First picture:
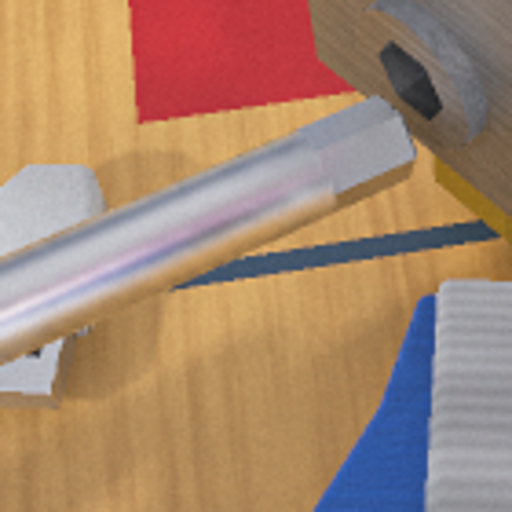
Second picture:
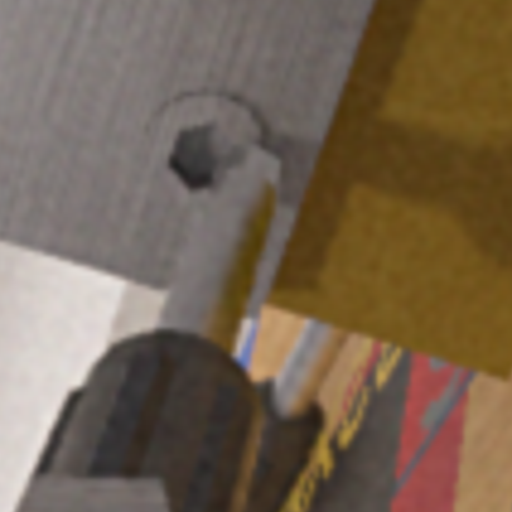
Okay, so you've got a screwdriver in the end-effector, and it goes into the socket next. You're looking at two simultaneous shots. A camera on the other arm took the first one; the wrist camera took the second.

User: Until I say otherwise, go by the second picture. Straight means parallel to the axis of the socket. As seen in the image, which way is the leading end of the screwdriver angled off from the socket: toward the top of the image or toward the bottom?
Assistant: top
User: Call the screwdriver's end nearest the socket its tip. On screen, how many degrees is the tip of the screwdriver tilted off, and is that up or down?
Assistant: 9°, up
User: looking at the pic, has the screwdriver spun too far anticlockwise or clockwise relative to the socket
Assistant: anticlockwise
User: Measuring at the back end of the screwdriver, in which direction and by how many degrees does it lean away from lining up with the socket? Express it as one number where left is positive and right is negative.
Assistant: +8°
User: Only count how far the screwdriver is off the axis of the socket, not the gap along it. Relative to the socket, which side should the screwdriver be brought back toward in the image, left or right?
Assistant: Left
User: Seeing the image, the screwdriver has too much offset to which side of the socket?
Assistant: The right
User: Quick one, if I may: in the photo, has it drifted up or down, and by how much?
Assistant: Down, 2 mm
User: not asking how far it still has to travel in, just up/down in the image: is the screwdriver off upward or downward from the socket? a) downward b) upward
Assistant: a
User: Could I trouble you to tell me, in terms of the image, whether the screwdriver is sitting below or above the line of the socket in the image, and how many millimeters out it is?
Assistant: Below, 2 mm
